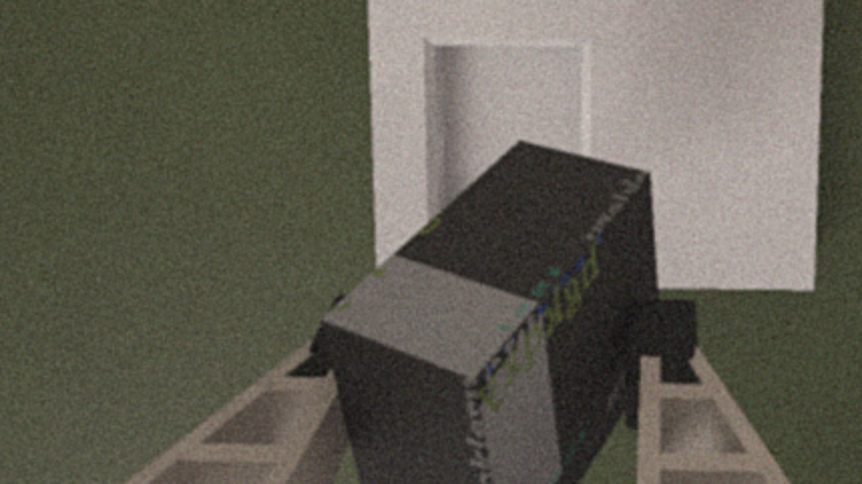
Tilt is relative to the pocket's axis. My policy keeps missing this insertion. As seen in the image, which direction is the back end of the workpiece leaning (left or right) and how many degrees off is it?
Left, 20 degrees
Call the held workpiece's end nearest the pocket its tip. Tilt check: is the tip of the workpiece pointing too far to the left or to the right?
right
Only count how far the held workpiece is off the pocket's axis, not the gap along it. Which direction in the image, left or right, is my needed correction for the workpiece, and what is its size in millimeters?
Left, 19.2 mm
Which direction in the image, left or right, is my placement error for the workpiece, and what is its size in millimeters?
Right, 19.2 mm
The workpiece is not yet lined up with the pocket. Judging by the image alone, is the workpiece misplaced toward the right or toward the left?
Toward the right
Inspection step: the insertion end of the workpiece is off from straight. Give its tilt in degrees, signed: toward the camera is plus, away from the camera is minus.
24°
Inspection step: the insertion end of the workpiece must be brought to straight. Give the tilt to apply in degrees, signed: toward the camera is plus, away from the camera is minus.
-24°
